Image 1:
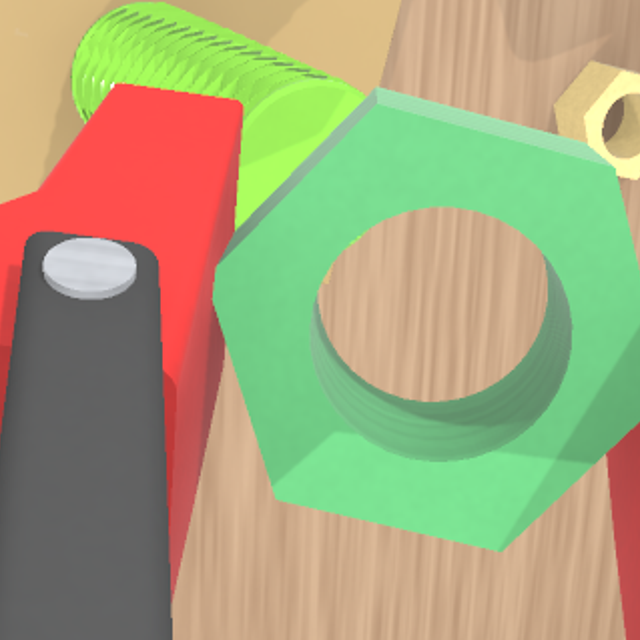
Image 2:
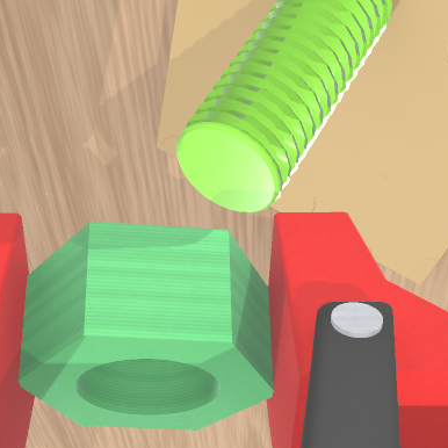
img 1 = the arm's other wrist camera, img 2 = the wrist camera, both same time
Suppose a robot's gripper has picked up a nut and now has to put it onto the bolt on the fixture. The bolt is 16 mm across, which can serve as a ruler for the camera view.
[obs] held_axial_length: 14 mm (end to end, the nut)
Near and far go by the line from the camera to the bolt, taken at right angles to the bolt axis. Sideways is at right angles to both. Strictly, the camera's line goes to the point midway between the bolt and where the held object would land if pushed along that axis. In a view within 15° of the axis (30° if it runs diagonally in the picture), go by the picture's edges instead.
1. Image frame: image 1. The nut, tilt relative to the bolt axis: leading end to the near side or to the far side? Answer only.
far side
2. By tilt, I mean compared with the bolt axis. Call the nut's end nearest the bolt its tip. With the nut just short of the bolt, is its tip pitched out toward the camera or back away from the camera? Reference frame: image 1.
Back away from the camera
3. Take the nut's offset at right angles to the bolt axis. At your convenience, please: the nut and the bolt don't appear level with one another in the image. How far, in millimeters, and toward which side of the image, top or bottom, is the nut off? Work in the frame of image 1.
Toward the bottom, 3 mm
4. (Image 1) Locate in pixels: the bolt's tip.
(314, 174)
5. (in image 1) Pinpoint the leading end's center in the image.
(433, 291)
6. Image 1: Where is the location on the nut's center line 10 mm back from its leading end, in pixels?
(439, 323)
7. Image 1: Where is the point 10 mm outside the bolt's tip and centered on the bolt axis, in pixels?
(372, 206)
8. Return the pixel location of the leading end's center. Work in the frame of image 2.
(149, 283)
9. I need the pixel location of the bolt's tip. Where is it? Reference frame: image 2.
(224, 172)
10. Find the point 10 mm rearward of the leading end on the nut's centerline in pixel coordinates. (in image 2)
(148, 359)
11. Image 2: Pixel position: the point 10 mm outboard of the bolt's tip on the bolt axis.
(189, 224)
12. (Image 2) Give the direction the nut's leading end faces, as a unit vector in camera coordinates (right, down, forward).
[0.01, -0.90, 0.43]
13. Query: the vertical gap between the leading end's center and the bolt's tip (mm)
22
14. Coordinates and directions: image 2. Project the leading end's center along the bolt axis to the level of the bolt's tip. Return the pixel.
(233, 160)
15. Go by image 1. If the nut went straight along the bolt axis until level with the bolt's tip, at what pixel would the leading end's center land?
(298, 208)
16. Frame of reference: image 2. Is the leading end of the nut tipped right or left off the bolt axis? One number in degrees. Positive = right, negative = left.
-29
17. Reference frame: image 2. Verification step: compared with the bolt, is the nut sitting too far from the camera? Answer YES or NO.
NO
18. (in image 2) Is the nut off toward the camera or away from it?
toward
